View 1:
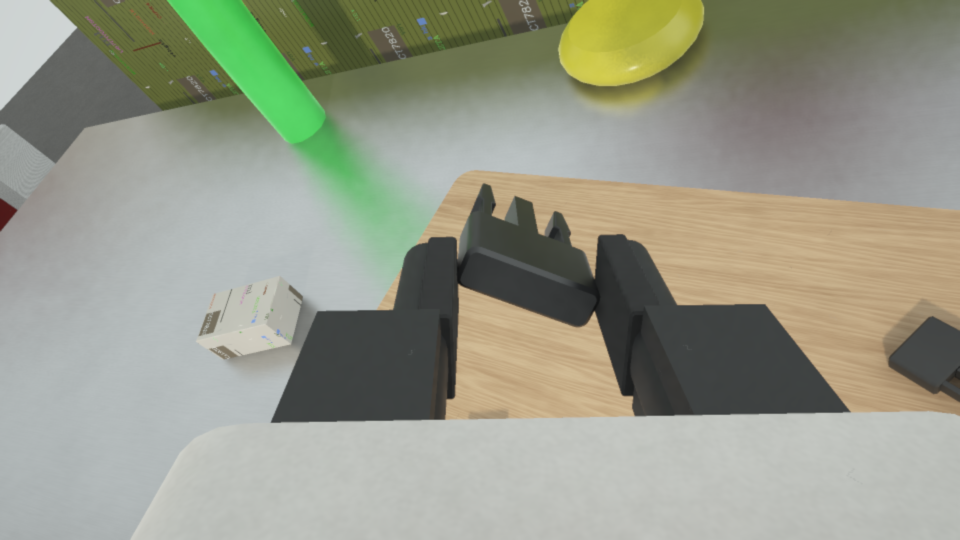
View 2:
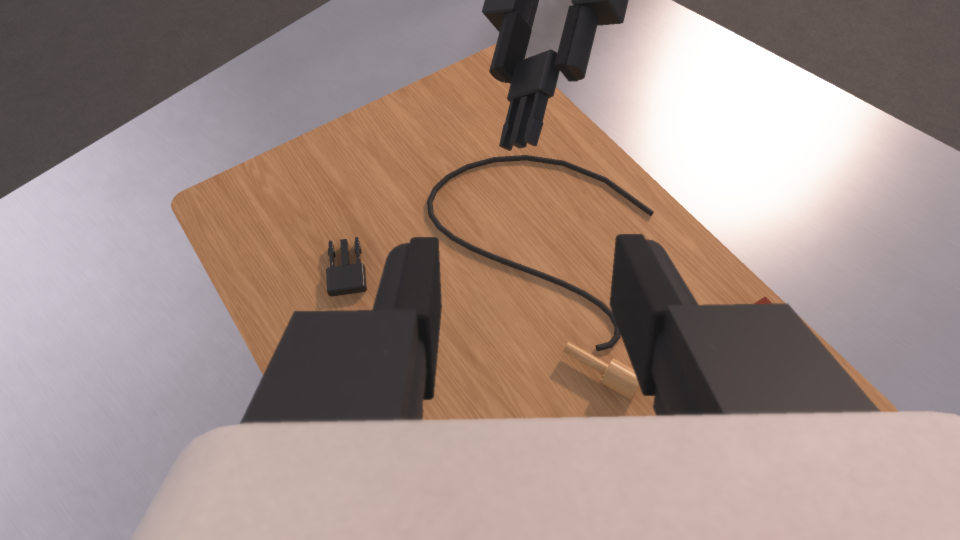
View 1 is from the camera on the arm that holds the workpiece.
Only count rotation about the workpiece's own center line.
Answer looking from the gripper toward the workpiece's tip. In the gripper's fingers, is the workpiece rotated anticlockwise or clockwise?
Clockwise
